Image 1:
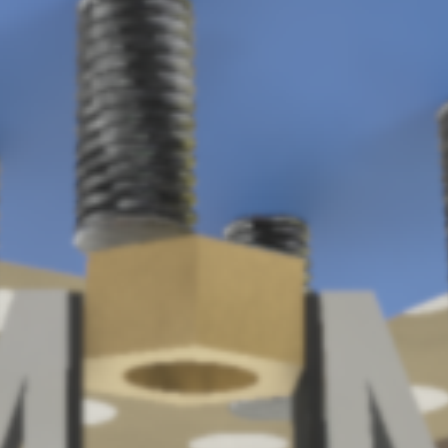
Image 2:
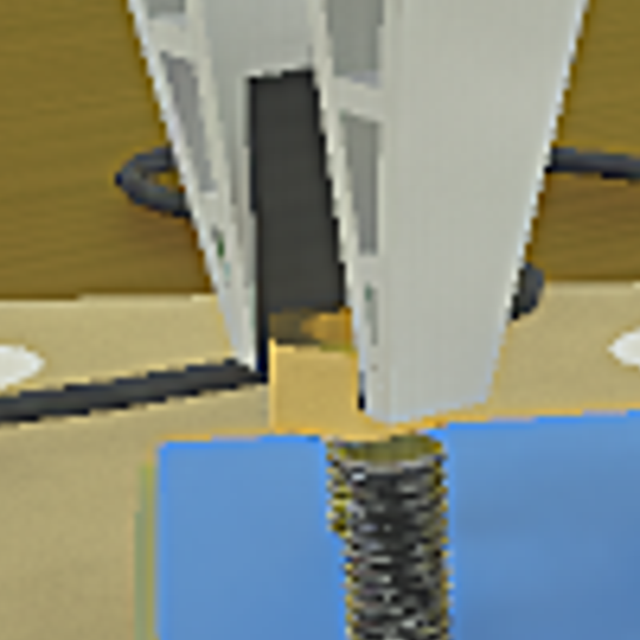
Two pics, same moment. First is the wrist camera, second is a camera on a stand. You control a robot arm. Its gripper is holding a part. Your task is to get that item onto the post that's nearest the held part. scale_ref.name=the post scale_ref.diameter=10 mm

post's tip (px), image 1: (135, 245)
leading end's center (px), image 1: (192, 270)
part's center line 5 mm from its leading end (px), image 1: (191, 333)
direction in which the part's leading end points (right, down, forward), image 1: [0.03, -0.95, 0.32]
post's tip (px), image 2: (391, 447)
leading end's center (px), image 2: (357, 414)
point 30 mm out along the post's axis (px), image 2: (379, 133)
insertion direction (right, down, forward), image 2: [-0.01, 0.98, 0.22]
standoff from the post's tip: 2.4 mm
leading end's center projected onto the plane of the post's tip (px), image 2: (358, 438)
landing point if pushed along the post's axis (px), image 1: (191, 242)
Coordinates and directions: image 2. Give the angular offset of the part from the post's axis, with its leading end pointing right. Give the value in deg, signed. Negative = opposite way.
-2
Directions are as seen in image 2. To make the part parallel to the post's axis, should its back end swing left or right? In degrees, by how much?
left, 2 degrees
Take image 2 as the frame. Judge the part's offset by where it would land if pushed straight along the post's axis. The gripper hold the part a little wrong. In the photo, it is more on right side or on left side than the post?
Left side
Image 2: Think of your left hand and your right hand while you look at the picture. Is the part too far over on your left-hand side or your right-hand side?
It's too far over on the left-hand side.
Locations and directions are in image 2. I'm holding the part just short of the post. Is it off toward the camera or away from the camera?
It's off away from the camera.
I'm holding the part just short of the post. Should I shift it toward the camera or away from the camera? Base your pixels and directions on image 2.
I should shift it toward the camera.
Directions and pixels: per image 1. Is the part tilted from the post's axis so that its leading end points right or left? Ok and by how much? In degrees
right, 2 degrees
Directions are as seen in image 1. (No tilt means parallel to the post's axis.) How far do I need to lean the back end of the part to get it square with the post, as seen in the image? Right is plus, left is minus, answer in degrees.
2°
